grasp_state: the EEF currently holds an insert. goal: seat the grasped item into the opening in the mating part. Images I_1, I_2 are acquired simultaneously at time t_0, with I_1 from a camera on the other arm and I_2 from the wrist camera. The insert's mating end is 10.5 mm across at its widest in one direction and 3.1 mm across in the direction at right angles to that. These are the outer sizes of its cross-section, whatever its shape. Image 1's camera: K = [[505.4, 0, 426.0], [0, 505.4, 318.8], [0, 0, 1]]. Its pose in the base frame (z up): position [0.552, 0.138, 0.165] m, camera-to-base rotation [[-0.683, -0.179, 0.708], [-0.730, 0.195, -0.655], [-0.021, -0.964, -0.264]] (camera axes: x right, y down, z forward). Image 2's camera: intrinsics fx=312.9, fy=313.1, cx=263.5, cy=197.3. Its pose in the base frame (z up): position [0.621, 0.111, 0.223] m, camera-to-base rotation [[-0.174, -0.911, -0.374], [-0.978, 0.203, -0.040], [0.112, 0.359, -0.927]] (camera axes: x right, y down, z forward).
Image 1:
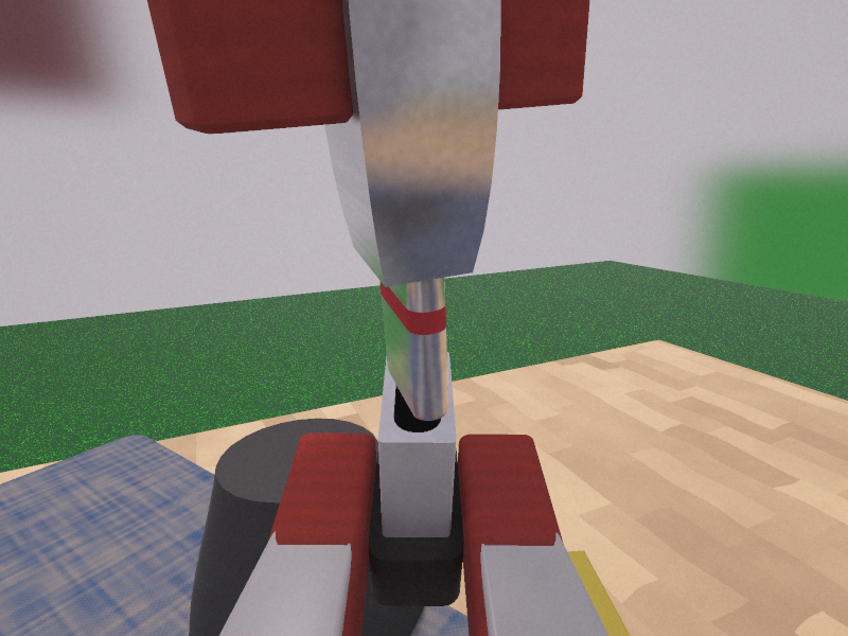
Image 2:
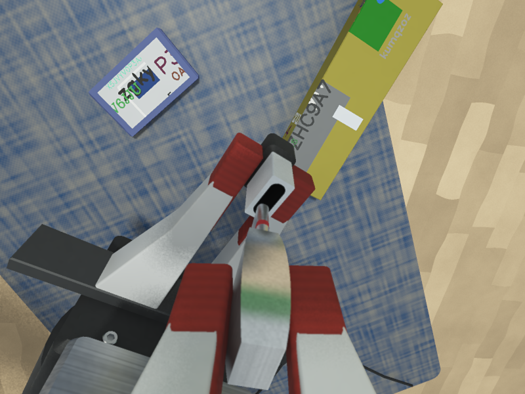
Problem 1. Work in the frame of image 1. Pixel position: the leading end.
(416, 389)

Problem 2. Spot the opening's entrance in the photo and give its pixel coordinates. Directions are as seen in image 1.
(417, 391)

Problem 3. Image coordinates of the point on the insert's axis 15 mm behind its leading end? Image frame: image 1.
(406, 226)

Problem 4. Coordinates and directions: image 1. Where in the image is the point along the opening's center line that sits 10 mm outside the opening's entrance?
(418, 305)

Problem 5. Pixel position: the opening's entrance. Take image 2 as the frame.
(269, 200)

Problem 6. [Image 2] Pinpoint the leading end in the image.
(259, 219)

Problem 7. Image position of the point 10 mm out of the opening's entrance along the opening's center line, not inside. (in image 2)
(269, 224)

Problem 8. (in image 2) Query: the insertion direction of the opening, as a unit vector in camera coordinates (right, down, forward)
[0.01, -0.58, 0.82]

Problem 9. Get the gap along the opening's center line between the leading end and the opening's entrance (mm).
3.9

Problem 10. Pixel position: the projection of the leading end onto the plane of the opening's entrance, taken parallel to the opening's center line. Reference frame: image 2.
(259, 210)

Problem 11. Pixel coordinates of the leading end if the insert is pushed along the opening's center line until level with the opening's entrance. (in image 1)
(415, 421)

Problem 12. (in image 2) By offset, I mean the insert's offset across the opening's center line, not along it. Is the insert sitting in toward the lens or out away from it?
out

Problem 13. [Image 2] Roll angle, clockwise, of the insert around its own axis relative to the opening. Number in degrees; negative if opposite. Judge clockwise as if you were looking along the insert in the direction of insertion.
-19.1

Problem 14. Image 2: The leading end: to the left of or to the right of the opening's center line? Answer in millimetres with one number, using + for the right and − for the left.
-2.6

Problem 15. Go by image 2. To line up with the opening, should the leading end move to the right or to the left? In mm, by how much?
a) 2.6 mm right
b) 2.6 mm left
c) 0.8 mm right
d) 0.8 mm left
a

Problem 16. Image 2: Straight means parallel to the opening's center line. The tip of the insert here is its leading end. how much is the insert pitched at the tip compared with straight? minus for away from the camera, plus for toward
-6.7°

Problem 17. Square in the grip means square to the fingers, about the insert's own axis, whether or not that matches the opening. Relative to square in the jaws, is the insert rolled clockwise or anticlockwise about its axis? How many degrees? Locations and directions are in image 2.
12.7° clockwise

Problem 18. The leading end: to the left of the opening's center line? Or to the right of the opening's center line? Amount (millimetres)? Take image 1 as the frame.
0.2 mm left
